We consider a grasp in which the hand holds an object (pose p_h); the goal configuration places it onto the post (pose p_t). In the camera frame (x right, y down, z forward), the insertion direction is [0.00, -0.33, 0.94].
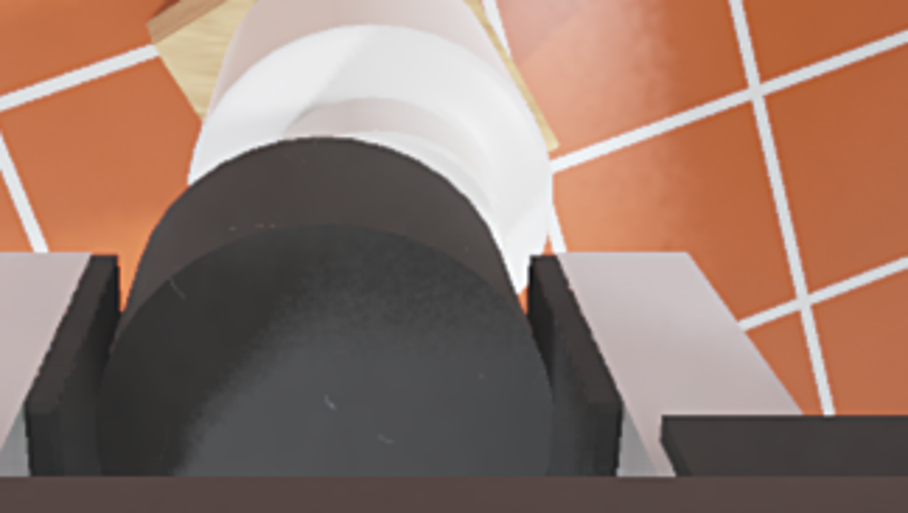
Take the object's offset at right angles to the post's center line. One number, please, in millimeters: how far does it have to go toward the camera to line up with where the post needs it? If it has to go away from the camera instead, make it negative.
-4.4 mm
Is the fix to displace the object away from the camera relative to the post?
Yes
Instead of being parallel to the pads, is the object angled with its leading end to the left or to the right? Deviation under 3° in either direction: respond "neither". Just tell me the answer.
neither
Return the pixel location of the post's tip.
x=375, y=258
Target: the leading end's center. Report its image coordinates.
x=321, y=315
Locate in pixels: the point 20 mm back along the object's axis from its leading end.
x=325, y=435
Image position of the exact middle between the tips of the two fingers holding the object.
x=323, y=354
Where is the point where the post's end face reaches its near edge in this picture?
x=370, y=138
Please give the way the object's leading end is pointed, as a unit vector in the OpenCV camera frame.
[-0.01, -0.34, 0.94]
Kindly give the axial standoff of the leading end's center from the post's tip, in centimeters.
2.28 cm
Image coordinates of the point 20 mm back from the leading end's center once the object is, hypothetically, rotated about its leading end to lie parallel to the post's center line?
x=321, y=432
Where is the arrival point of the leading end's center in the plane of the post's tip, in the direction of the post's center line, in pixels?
x=322, y=223
